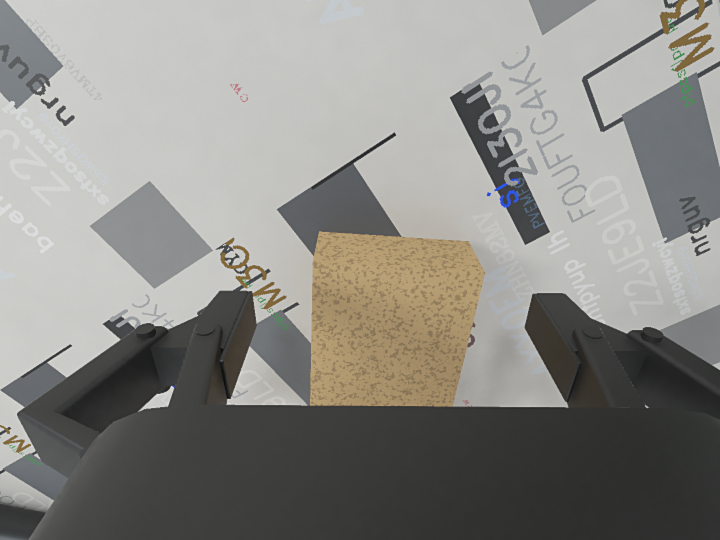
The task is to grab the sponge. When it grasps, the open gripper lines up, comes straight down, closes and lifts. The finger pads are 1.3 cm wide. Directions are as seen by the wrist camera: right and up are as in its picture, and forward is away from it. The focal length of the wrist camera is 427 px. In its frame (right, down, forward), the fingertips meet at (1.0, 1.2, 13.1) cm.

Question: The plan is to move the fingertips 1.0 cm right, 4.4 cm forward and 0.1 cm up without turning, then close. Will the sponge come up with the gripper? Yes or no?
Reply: Yes

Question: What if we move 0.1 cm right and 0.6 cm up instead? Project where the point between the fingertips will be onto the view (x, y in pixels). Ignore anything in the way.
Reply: (396, 289)

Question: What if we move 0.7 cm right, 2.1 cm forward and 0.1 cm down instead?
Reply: (407, 306)
